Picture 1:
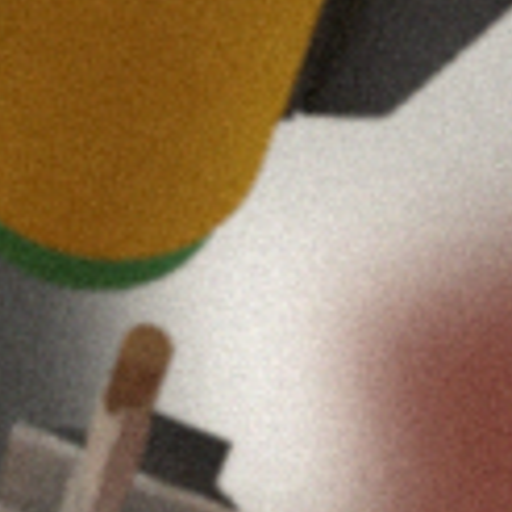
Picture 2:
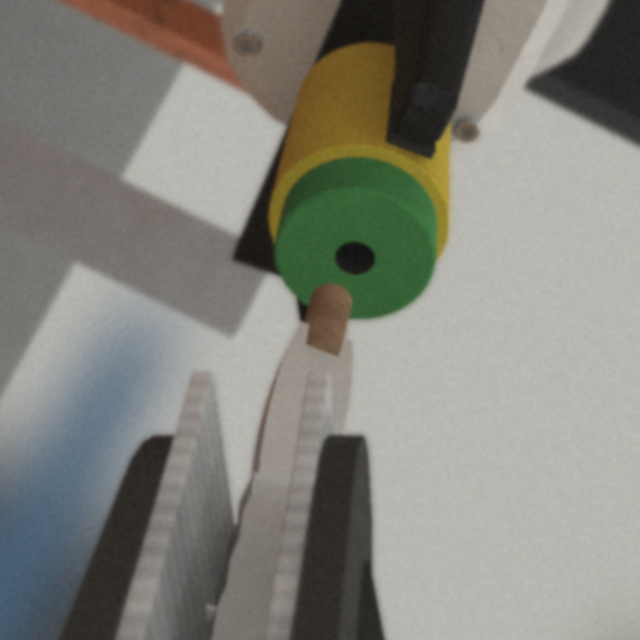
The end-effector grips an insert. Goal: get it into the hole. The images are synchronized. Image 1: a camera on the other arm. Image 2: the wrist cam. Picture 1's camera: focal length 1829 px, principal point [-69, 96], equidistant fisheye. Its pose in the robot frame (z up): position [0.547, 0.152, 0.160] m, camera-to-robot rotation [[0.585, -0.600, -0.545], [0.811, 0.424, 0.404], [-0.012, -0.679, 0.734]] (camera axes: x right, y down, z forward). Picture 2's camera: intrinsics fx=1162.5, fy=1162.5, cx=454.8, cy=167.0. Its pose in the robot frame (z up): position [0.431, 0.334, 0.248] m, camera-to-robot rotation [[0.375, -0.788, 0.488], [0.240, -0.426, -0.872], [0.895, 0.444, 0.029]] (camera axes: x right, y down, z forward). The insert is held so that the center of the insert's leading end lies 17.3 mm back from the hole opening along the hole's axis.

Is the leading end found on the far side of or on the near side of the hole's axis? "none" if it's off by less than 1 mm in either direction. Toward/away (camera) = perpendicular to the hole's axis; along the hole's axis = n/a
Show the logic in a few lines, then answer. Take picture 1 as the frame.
Picture 1: leading end at [148, 345], hole at [90, 175]
Picture 2: leading end at [331, 299], hole at [354, 258]
Let g be the gap along the axis, d the offset away from picture 1's camera, and s the offset to the right in picture 1
s ≈ 7.2 mm
In picture 1 it looks 11.3 mm out along the axis: 0.56 g - 0.83 d + 0.04 s = 11.3
In picture 2 it looks -1.7 mm across the axis (right is positive): 1.0 d - 0.02 s = -1.7
Solving: g = 17.4 mm, d = -1.6 mm
Answer: Near side
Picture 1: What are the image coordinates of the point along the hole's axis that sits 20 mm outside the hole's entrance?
[56, 319]
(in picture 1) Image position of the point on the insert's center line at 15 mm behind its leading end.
[116, 439]
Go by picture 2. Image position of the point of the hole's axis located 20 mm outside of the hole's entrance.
[339, 376]
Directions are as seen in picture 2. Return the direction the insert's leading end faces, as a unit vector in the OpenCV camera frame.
[0.05, -0.51, 0.86]
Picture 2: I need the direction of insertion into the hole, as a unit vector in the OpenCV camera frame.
[0.00, -0.51, 0.86]
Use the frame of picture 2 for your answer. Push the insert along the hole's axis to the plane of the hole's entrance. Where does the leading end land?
[346, 203]
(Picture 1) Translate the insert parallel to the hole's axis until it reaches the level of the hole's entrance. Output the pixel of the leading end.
[188, 223]
